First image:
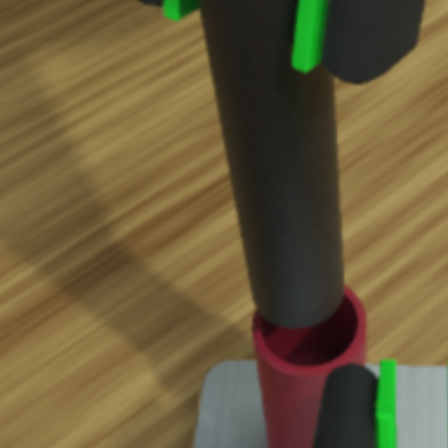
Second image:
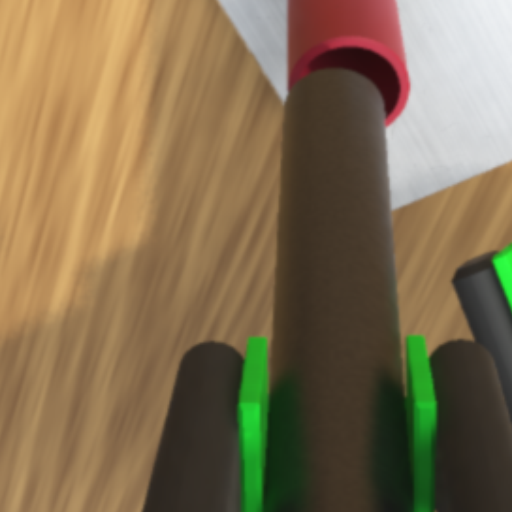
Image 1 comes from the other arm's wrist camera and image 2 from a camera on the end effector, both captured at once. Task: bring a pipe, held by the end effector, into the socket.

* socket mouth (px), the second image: [348, 90]
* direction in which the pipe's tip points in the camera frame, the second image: [0.00, -0.53, 0.85]
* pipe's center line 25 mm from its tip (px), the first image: [287, 196]
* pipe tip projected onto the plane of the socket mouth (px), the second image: [332, 84]
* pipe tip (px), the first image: [298, 287]
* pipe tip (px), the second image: [333, 111]
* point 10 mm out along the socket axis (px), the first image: [307, 292]
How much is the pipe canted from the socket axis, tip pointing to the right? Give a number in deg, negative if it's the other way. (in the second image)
2
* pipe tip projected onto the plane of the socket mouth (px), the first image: [299, 310]
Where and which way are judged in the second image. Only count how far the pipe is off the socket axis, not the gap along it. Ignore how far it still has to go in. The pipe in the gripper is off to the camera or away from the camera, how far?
To the camera, 1.4 mm.
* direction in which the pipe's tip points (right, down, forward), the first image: [-0.02, 0.65, 0.76]
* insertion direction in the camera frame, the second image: [-0.03, -0.52, 0.85]
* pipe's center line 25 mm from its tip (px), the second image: [334, 211]
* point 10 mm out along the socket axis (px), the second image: [351, 125]
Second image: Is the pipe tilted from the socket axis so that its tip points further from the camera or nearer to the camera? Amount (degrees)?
0 deg
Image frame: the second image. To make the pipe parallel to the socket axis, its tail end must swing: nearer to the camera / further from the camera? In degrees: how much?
0 deg
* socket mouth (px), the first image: [309, 322]
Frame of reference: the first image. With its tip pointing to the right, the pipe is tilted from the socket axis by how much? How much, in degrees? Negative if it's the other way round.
1
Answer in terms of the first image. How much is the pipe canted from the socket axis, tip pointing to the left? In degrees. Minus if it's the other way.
-1
